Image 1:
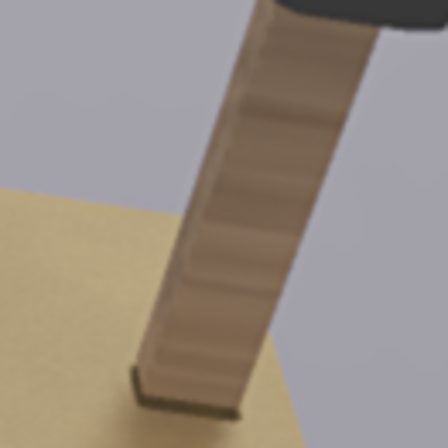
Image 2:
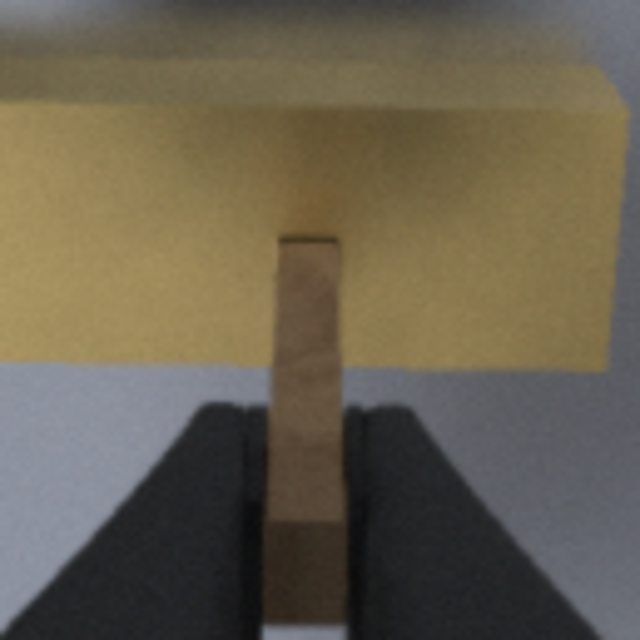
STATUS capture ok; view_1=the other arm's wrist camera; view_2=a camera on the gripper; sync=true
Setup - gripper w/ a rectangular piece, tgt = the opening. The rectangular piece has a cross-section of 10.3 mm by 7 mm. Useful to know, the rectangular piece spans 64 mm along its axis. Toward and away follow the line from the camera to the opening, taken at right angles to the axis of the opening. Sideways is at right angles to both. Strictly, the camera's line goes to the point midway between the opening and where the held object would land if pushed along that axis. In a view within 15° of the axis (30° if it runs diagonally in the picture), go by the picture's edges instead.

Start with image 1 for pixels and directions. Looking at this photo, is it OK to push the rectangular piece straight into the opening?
Yes. It's lined up and straight, so slide it straight in.
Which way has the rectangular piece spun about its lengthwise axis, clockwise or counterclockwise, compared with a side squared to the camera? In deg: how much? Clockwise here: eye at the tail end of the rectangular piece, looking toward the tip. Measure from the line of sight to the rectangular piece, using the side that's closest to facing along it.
counterclockwise, 19 degrees
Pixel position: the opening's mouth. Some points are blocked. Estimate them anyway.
(184, 392)
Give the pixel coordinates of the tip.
(187, 382)
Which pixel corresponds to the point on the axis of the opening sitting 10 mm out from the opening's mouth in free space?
(212, 314)
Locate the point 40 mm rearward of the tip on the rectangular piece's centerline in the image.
(307, 42)
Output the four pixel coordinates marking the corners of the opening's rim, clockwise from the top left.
(130, 364), (228, 379), (239, 420), (139, 405)
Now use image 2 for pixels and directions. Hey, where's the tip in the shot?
(307, 282)
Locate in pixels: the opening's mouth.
(306, 279)
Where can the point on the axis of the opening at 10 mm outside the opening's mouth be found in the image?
(306, 311)
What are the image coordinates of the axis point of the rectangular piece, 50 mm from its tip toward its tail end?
(305, 489)
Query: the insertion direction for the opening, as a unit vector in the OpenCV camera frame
[0.01, -0.35, 0.94]
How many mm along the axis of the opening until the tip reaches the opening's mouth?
1.3 mm
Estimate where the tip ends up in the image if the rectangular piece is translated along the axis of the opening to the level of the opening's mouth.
(307, 278)
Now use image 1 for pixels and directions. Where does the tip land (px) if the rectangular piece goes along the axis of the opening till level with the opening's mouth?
(183, 392)
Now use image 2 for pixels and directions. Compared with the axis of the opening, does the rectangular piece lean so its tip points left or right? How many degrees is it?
0 degrees
